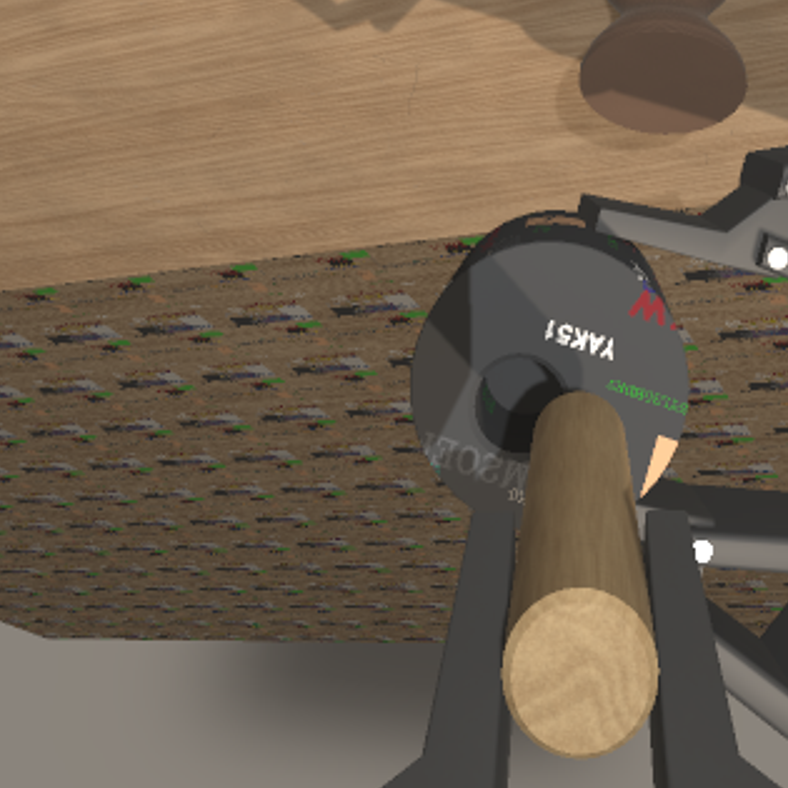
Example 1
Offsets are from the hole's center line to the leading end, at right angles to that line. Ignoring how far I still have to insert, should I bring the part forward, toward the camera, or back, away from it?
I should bring it forward.
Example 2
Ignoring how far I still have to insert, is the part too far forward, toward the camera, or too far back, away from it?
It's too far back.
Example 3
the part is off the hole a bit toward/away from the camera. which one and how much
away, 1 mm
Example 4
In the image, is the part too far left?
No
